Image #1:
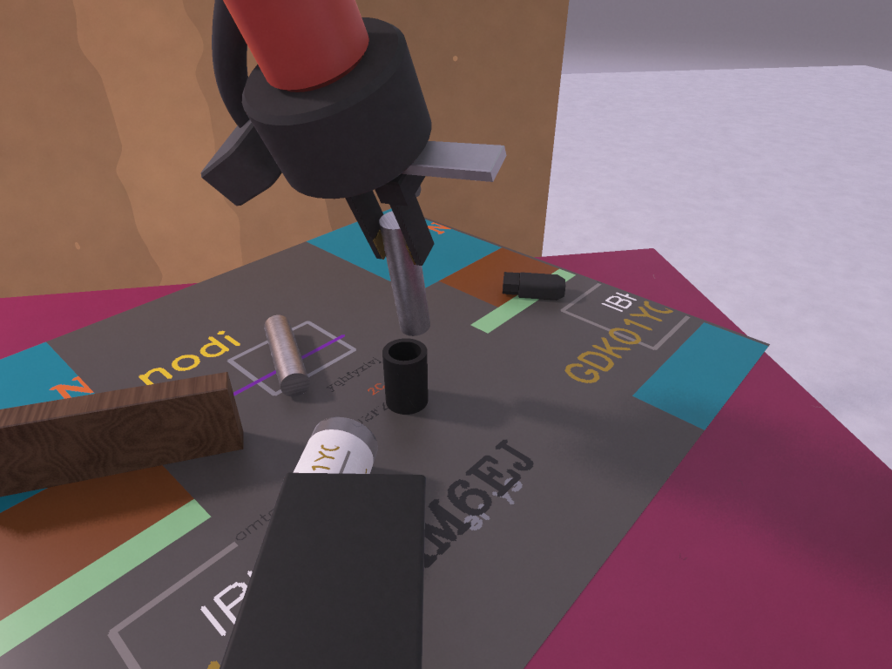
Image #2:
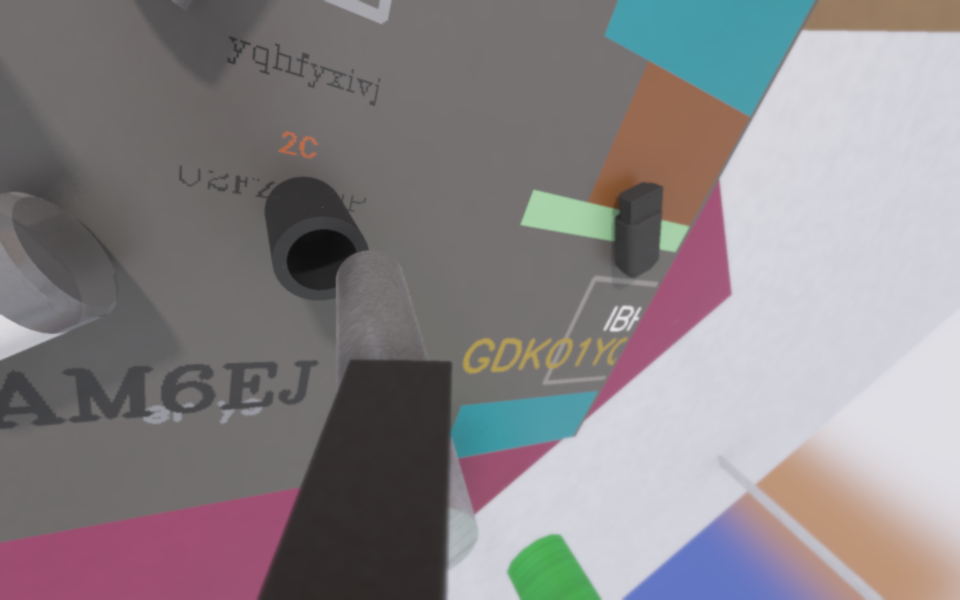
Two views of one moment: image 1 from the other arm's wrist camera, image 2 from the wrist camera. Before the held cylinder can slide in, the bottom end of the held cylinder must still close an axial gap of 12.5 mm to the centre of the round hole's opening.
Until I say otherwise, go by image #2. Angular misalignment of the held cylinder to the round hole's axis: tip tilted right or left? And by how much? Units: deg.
9° right
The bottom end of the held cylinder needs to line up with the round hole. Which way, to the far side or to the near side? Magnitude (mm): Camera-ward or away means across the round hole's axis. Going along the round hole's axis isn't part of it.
4 mm to the near side
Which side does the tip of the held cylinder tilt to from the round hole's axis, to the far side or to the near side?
Far side
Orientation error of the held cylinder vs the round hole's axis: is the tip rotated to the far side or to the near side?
Far side
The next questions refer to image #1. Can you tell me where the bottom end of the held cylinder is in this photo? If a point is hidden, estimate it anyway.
(415, 325)
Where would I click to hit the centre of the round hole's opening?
(404, 351)
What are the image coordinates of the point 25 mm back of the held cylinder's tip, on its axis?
(409, 292)
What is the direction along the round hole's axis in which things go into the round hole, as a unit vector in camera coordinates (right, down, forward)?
[0.00, 0.83, 0.56]
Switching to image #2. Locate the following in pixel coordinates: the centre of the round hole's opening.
(323, 260)
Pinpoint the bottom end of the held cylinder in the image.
(370, 280)
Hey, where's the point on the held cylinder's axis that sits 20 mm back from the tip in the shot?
(376, 321)
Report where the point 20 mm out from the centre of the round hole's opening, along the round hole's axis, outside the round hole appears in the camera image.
(336, 296)
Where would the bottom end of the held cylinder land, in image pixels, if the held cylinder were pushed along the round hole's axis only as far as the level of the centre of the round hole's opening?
(360, 260)
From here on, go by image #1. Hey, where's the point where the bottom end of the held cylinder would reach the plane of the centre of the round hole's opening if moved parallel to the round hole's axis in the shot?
(415, 342)
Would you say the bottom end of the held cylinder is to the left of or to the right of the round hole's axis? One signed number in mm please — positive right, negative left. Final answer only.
7
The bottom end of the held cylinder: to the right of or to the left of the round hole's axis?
Right
